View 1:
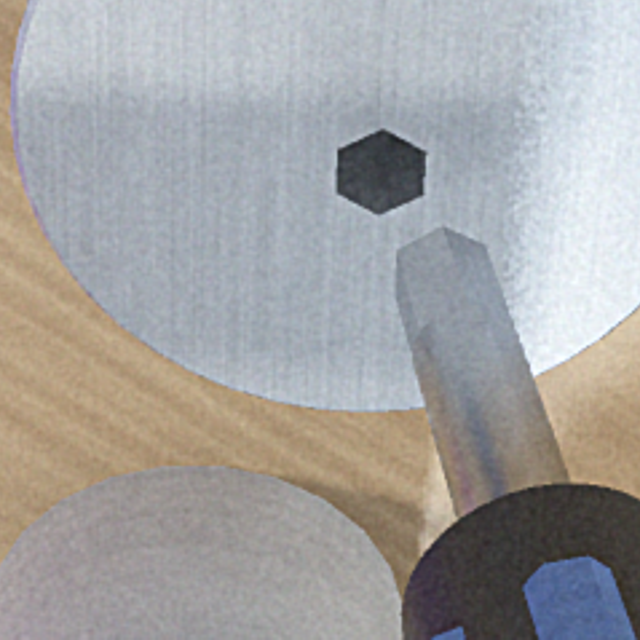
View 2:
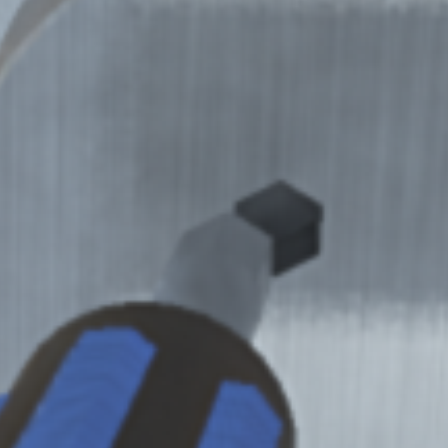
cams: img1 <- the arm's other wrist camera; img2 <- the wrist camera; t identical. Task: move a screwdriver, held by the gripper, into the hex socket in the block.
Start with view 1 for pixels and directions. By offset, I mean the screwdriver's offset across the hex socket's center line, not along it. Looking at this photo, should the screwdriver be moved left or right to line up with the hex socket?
It should be moved left.

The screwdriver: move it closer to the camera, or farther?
Closer

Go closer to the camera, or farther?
Closer.

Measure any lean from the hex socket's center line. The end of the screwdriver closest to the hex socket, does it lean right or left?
It leans left.

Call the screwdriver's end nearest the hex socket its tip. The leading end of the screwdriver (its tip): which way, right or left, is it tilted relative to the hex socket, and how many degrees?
Left, 8°

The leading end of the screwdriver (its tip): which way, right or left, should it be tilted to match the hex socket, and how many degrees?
Right, 8°
